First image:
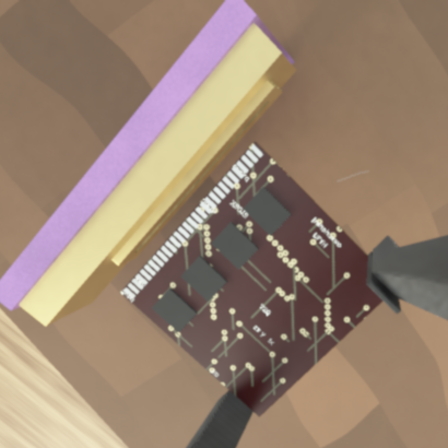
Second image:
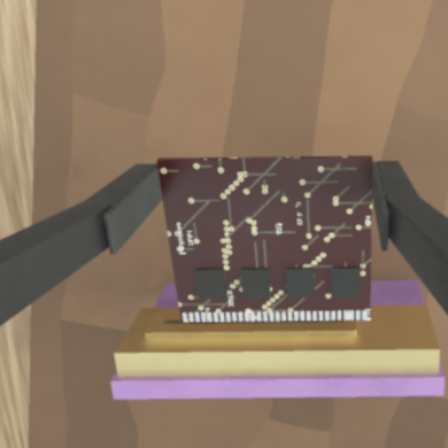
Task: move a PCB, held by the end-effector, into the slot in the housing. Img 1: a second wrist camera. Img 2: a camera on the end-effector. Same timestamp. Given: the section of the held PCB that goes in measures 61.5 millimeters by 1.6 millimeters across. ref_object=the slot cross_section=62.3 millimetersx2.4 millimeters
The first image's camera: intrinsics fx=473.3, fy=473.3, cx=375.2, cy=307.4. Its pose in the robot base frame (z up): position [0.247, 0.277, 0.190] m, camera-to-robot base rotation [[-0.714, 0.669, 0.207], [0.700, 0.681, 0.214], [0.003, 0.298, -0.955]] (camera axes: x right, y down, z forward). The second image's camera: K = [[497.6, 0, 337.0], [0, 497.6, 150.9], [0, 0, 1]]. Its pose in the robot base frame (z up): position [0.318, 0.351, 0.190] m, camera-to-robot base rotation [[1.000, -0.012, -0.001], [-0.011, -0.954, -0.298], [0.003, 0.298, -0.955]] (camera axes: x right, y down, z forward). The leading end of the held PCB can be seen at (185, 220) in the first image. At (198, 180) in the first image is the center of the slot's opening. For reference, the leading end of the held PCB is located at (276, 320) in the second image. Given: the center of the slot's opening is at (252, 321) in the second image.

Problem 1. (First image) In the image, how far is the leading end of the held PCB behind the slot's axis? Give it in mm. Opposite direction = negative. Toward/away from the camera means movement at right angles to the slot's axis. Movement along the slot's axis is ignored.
-5

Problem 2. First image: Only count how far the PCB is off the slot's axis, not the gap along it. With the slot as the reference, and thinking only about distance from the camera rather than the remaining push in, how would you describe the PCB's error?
Closer to the camera than the target

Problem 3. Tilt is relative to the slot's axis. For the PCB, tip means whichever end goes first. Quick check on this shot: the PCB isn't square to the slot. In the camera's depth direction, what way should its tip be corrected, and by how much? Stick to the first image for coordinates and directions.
Toward the camera, 3°

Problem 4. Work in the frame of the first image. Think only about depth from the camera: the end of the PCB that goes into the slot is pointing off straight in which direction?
Away from the camera

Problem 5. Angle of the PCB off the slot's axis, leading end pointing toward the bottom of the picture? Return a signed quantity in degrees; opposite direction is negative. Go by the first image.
-1

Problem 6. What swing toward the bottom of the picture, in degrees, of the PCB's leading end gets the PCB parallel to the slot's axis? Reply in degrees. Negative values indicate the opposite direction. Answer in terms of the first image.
1
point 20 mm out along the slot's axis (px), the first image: (249, 228)
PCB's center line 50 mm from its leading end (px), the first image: (309, 338)
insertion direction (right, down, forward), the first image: [-0.70, -0.68, -0.21]
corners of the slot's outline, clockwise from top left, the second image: (164, 319), (342, 317), (342, 322), (162, 324)
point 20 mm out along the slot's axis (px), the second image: (249, 269)
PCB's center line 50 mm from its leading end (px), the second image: (266, 180)
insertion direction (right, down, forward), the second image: [0.01, 0.95, 0.30]
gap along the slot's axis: 6 mm
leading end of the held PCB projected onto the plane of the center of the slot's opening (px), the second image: (276, 335)
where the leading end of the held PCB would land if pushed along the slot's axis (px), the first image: (168, 204)
